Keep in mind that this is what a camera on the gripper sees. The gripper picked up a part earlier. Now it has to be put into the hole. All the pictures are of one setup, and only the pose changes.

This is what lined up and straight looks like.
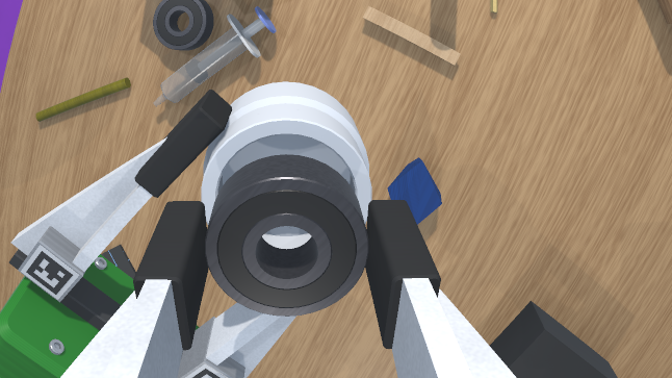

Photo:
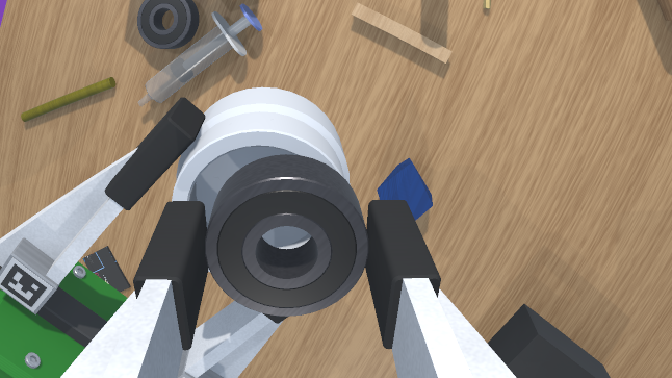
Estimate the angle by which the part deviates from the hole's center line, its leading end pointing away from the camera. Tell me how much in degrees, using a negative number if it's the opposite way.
1

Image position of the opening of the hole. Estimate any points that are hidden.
(260, 215)

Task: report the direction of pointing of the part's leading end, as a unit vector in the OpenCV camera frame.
[0.01, -0.46, 0.89]
